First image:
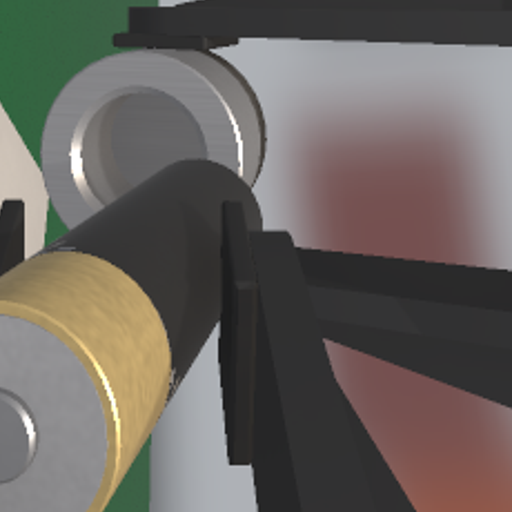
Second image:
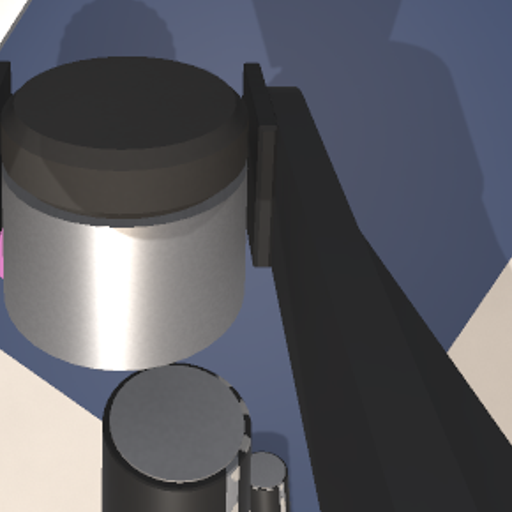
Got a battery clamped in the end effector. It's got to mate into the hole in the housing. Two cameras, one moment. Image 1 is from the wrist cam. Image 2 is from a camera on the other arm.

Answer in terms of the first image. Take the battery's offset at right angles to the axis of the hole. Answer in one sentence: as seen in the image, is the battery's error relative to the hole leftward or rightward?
Its error is rightward.

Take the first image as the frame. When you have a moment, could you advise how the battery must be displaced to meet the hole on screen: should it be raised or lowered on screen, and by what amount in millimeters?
Raised, 7.0 mm
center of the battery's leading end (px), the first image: (198, 224)
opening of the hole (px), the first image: (138, 157)
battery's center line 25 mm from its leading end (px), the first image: (150, 275)
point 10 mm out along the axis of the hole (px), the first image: (118, 169)
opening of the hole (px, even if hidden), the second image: (124, 280)
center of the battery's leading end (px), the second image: (176, 417)
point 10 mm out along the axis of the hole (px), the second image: (124, 347)
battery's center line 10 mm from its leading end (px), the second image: (175, 490)
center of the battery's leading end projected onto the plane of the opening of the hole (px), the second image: (177, 345)
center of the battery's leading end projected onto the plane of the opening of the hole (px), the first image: (212, 208)
